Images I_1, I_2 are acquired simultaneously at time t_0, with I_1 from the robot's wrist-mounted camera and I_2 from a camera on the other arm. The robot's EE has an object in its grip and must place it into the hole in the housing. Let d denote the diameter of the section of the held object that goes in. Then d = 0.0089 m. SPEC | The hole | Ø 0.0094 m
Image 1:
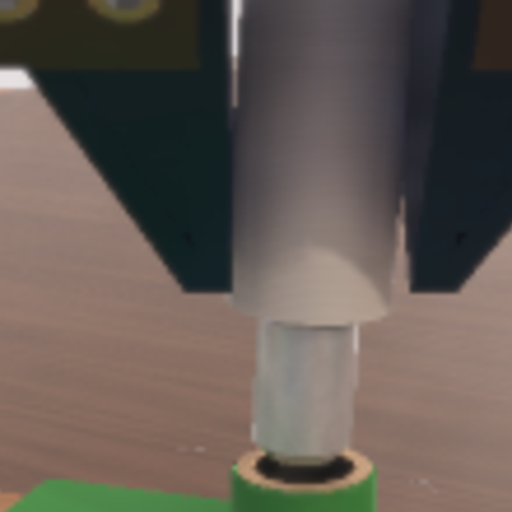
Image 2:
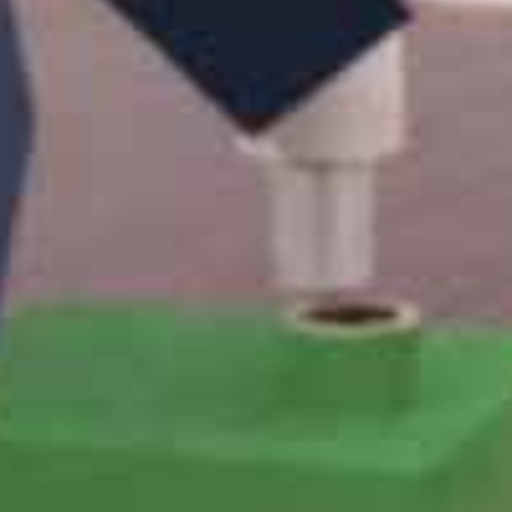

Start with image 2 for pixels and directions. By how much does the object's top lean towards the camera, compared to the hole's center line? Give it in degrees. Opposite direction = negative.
3
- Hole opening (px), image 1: (304, 466)
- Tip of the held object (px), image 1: (300, 452)
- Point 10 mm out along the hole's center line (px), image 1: (304, 361)
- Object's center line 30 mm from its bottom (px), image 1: (319, 121)
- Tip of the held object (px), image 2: (325, 291)
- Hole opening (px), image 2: (350, 315)
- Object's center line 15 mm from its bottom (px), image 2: (320, 133)
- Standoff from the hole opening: 2.2 mm
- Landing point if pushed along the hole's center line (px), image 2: (325, 314)
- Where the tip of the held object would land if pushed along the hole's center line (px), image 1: (300, 475)
